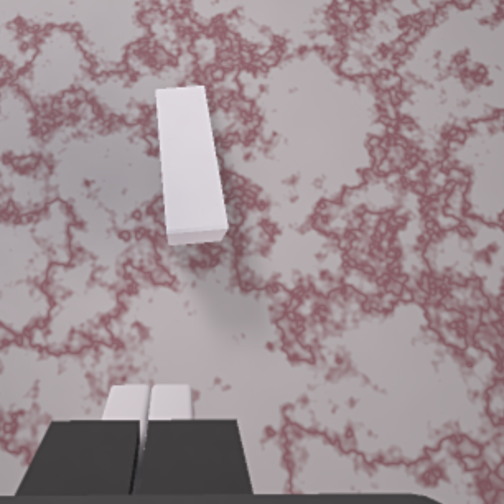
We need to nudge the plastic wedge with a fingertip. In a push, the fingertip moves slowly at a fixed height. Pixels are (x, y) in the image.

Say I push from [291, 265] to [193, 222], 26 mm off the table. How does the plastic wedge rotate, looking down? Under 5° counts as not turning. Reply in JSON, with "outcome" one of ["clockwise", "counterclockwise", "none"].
{"outcome": "clockwise"}
